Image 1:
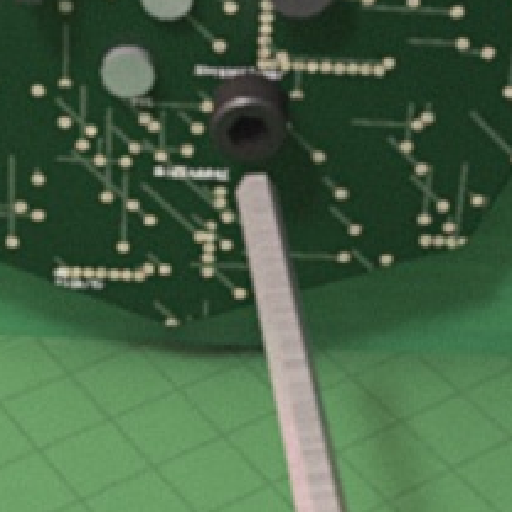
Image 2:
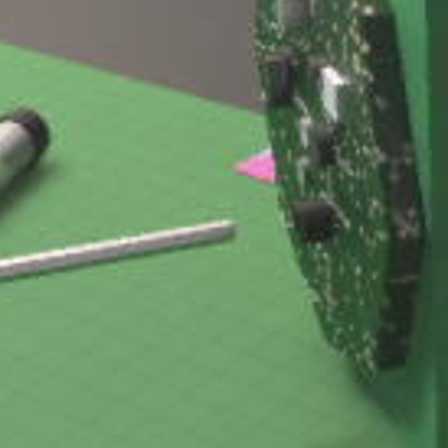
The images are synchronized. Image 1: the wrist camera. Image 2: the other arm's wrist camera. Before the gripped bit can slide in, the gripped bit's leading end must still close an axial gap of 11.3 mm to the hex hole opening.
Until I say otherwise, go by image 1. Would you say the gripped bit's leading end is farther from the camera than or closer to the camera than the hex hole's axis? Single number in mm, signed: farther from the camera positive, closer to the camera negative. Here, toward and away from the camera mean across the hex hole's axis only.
-1

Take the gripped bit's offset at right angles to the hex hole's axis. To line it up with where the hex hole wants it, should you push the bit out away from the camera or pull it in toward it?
Push out

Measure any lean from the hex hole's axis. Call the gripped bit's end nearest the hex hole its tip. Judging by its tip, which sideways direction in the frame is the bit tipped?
Left

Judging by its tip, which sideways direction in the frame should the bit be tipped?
Right

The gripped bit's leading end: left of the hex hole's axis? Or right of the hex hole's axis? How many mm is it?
right, 1 mm

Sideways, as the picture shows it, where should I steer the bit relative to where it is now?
Further left

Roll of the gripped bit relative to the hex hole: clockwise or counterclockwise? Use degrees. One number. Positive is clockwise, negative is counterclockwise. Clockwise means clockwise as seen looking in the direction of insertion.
-5

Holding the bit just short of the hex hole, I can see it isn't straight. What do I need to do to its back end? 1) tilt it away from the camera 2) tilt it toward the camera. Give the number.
1

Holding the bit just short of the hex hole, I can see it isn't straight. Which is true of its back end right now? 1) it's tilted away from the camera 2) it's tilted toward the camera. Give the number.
2
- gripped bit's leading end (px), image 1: (255, 188)
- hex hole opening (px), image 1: (249, 133)
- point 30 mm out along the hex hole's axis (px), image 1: (240, 329)
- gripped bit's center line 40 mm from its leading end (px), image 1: (315, 477)
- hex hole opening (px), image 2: (297, 224)
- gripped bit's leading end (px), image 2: (232, 230)
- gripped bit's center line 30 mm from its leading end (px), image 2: (57, 262)
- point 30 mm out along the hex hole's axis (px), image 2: (121, 254)
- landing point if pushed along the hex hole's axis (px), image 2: (298, 219)
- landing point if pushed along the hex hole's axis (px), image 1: (258, 121)

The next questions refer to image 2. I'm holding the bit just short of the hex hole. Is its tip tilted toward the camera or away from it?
Away from the camera.

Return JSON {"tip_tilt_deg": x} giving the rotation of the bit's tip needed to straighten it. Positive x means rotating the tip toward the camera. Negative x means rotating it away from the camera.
{"tip_tilt_deg": 8}

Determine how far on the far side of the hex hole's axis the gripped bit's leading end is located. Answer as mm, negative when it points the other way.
-1

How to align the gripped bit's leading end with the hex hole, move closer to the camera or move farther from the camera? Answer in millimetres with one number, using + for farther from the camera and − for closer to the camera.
+1
